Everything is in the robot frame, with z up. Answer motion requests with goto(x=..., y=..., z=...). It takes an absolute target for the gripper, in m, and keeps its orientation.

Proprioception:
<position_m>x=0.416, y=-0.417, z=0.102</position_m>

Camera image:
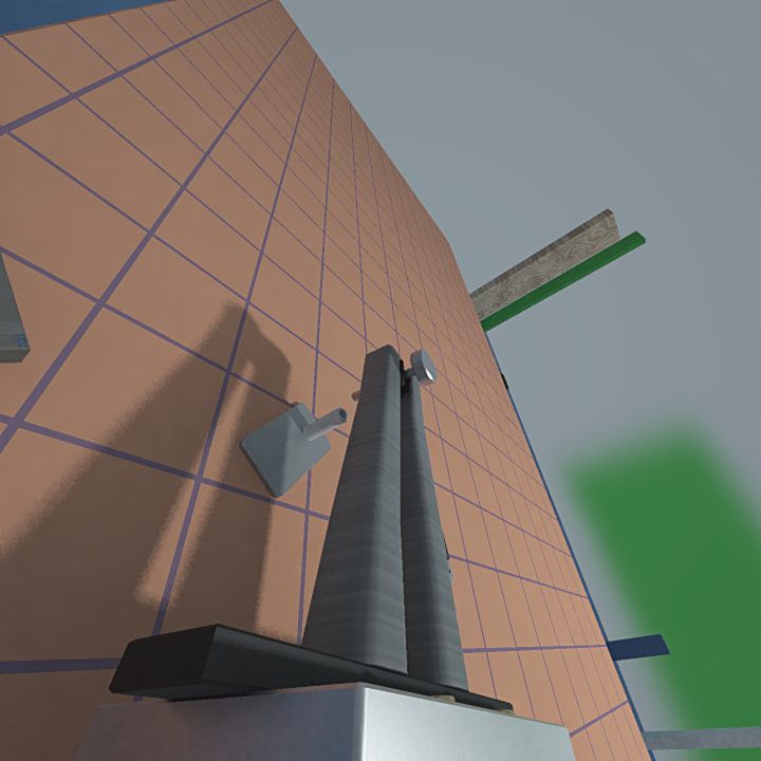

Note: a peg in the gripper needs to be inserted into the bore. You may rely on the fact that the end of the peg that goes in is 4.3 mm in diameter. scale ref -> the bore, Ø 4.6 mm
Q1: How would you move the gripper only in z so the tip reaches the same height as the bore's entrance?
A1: goto(x=0.416, y=-0.417, z=0.097)

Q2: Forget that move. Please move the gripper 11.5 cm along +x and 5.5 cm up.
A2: goto(x=0.531, y=-0.417, z=0.157)
